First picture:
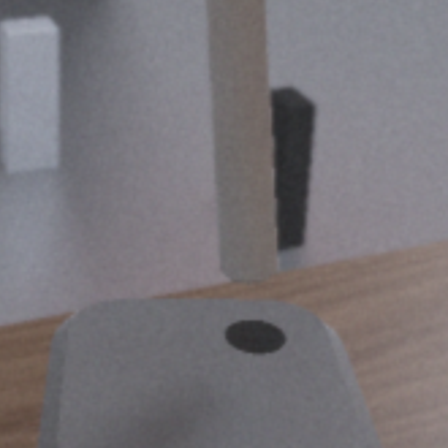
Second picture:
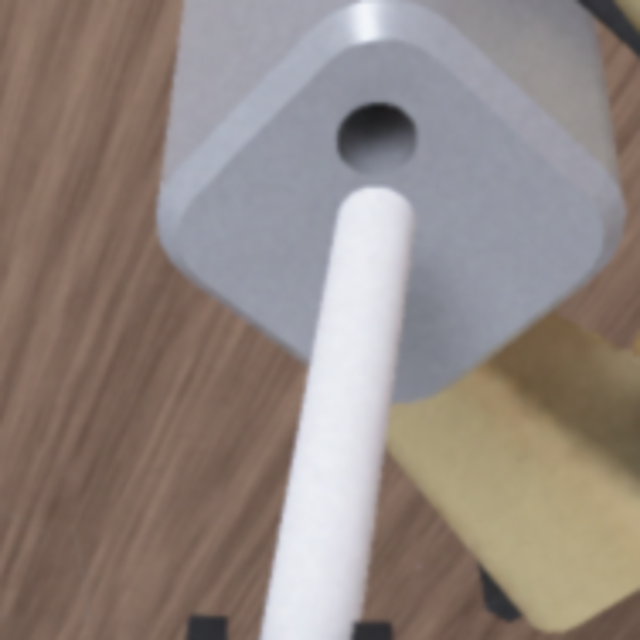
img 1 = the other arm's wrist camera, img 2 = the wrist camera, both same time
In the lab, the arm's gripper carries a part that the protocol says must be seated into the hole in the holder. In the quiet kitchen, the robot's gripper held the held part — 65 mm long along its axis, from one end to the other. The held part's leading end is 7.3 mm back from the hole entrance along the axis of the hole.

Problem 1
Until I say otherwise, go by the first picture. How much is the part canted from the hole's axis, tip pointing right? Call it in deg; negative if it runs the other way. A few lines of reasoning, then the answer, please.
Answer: Tip at x=249, y=274
20 mm back along its center line: x=239, y=76
If it were straight, that would be at x=255, y=79
The difference has a component of 16.8 px left
At about 10.65 px/mm, that's 16.8 / 10.65 = 1.6 mm
Its tail end leans asin(1.6 / 20) = 5° that way, so its tip points right
So: +5
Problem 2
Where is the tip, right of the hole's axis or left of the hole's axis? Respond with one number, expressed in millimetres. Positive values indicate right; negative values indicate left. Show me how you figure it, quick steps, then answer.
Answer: Tip at x=249, y=274, hole at x=255, y=336
Gap along the axis ≈ 7.3 mm
Pushed straight in, it lands at x=246, y=342
Its miss has a component of 8.3 px left
Scale that way ≈ 10.1 px/mm
Offset = 8.3 / 10.1 = 0.8 mm
So: -0.8
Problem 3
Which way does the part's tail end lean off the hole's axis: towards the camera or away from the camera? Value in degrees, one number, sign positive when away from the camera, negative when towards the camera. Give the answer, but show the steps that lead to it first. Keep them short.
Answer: Tip at x=249, y=274
20 mm back along its center line: x=239, y=76
If it were straight, that would be at x=255, y=79
The difference has a component of 4.1 px away from the camera
At about 3.21 px/mm, that's 4.1 / 3.21 = 1.3 mm
Its tail end leans asin(1.3 / 20) = 4° that way, so its tip points towards the camera
So: +4
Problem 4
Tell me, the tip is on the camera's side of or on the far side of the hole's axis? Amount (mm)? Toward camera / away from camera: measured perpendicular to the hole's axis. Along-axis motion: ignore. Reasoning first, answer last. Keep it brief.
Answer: The first picture: tip at x=249, y=274, hole at x=255, y=336
The second picture: tip at x=377, y=215, hole at x=376, y=140
Let g be the gap along the axis, d the offset away from the first picture's camera, and s the offset to the right in the first picture
s ≈ -0.8 mm
In the first picture it looks 5.6 mm out along the axis: 0.85 g + 0.52 d = 5.6
In the second picture it looks 5.2 mm out along the axis: 0.54 g - 0.67 d - 0.5 s = 5.2
Solving: g = 7.3 mm, d = -1.2 mm
So: camera's side, 1.2 mm
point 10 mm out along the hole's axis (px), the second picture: x=377, y=221
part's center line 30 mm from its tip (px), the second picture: x=330, y=509
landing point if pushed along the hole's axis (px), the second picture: x=377, y=156
